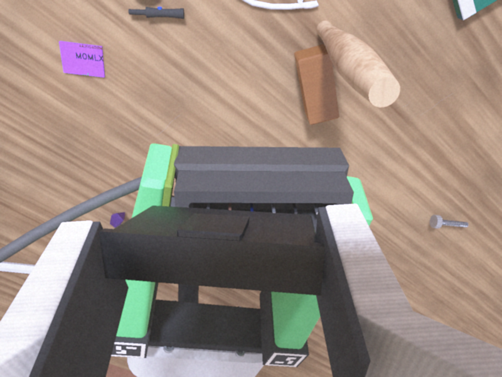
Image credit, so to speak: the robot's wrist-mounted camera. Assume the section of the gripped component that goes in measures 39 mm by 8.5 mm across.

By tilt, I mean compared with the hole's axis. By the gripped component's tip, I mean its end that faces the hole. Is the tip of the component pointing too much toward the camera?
No
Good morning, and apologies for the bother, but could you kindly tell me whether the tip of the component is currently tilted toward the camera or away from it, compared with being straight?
Away
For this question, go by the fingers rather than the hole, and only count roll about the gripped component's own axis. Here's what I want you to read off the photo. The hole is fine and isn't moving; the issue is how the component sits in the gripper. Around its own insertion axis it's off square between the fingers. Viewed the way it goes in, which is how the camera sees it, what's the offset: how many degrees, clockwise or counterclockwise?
6 degrees clockwise
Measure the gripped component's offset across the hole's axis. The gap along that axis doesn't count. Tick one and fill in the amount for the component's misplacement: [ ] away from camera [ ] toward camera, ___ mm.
Toward camera, 4.4 mm
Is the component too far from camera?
No
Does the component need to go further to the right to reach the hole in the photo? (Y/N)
Y
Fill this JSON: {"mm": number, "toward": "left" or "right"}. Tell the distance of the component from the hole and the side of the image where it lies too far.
{"mm": 8.8, "toward": "left"}
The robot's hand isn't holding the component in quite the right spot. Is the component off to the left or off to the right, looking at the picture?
It's off to the left.
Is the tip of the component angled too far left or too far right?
Too far right
